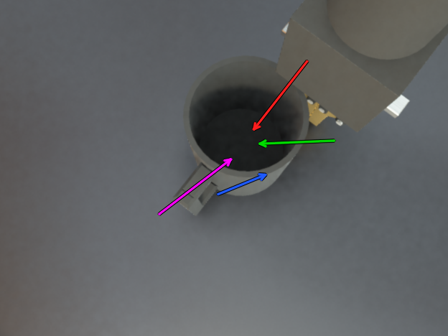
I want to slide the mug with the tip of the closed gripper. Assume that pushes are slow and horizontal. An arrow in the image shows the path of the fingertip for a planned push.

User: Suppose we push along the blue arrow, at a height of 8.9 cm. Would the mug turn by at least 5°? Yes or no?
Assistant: Yes

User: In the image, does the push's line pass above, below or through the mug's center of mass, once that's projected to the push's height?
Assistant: Below it

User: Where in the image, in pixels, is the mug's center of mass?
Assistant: (237, 144)

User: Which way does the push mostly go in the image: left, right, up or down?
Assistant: right

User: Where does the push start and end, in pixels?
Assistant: From (217, 194) to (265, 174)
